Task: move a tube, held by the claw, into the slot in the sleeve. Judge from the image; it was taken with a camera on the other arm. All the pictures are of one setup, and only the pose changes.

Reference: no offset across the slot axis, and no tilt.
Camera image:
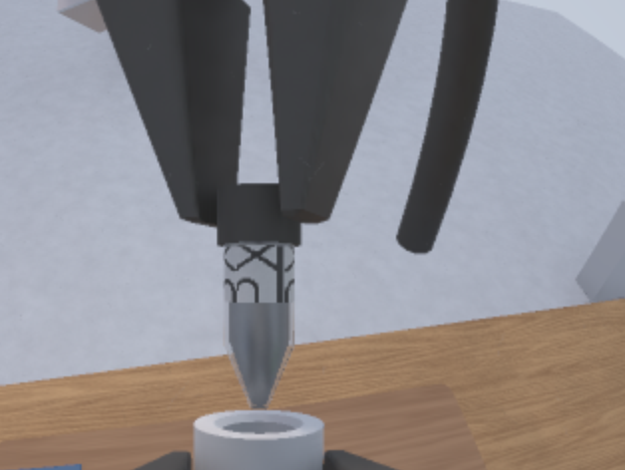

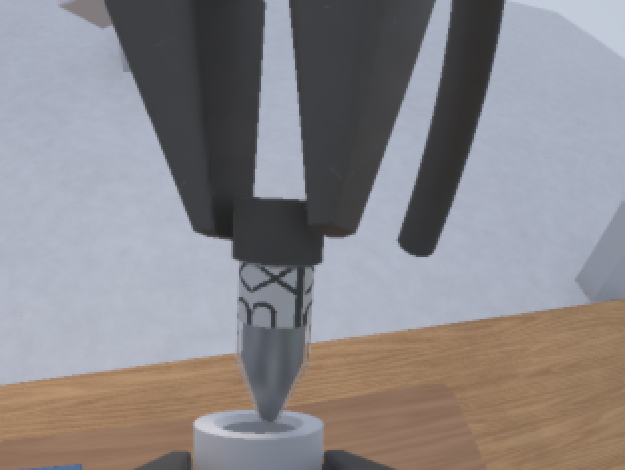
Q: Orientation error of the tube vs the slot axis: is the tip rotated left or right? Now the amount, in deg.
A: 3° left
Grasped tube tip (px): (268, 422)
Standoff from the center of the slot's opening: 0.5 mm

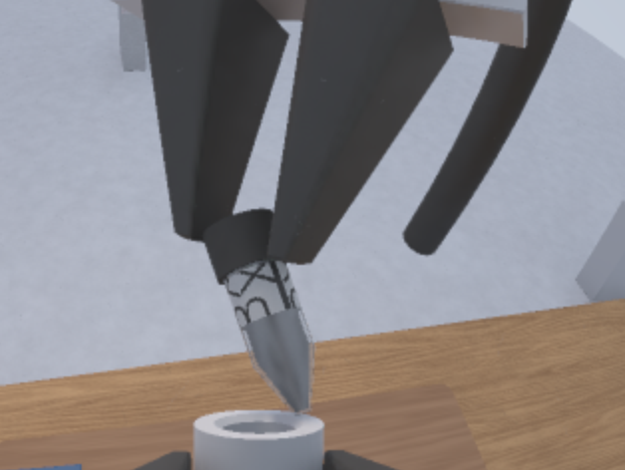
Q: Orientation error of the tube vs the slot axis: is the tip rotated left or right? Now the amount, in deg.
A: 19° right
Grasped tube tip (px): (303, 413)
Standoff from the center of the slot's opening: 0.9 mm

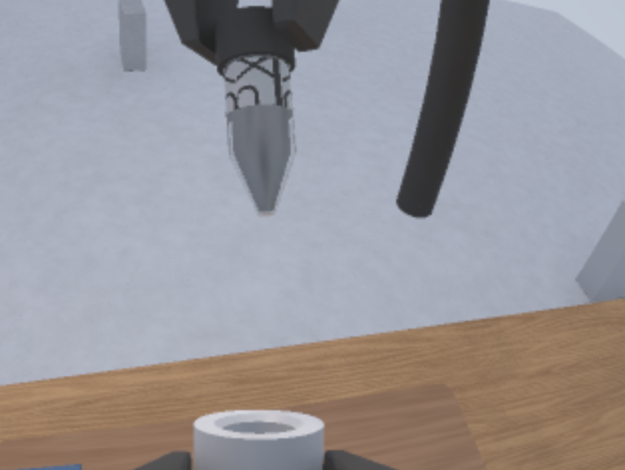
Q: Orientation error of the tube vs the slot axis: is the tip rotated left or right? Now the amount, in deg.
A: 3° right
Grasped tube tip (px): (266, 214)
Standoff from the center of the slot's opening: 46.1 mm

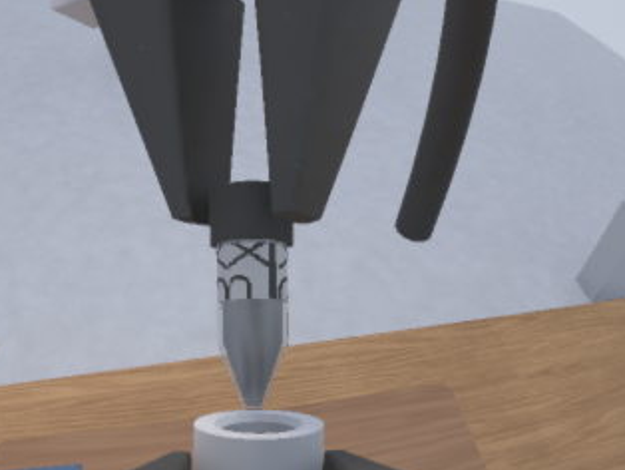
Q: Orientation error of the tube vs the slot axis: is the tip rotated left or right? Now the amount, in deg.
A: 1° right
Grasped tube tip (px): (253, 409)
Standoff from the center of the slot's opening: 3.5 mm
